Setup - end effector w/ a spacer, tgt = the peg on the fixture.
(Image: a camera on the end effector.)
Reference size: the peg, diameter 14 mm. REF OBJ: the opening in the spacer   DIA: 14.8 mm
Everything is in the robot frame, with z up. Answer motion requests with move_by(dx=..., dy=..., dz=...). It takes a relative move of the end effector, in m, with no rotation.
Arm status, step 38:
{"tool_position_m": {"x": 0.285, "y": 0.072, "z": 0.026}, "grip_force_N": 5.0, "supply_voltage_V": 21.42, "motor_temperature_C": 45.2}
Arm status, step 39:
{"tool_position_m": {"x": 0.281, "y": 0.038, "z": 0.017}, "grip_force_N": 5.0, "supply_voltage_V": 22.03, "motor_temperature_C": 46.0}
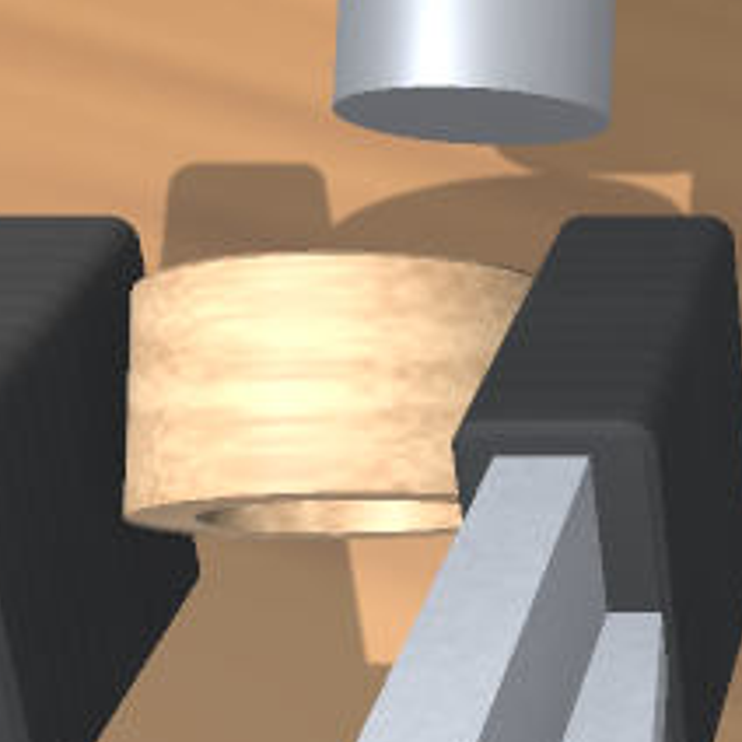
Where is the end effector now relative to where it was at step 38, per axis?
{"x": -0.004, "y": -0.034, "z": -0.009}
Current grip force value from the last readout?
5.0 N
